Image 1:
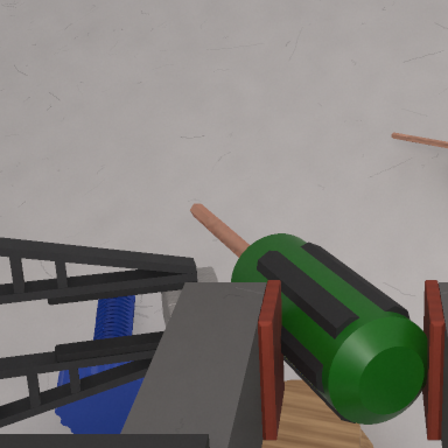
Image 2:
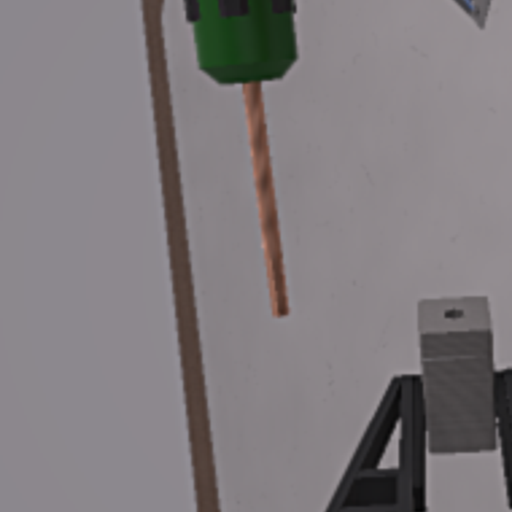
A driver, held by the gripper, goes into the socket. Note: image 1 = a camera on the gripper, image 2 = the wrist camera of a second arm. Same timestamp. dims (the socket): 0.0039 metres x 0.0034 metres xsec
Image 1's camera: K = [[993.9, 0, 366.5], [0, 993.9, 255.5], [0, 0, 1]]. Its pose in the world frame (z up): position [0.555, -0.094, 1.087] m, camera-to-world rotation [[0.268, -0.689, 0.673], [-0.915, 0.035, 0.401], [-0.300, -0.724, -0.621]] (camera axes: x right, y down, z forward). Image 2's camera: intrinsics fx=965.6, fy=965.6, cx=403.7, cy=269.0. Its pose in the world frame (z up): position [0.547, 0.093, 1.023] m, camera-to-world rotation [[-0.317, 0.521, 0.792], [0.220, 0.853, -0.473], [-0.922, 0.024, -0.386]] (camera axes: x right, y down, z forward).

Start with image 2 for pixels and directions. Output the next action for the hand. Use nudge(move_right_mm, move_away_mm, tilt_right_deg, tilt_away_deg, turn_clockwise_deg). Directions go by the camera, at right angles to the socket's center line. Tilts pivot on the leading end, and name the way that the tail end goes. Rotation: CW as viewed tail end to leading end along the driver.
nudge(29.0, -3.4, 0, -11, -6)
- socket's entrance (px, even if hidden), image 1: (201, 335)
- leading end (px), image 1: (196, 209)
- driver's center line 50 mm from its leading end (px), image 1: (294, 295)
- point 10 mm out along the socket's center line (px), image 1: (207, 356)
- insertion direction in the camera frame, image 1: [-0.28, -0.36, 0.89]
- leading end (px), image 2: (281, 315)
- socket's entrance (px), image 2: (454, 314)
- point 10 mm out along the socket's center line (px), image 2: (450, 259)
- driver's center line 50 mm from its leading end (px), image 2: (242, 11)
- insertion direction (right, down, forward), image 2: [0.08, 0.91, 0.41]
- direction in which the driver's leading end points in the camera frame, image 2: [0.09, 0.97, 0.23]
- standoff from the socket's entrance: 0.15 cm
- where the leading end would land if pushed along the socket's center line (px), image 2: (282, 323)
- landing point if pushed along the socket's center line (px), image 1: (195, 207)
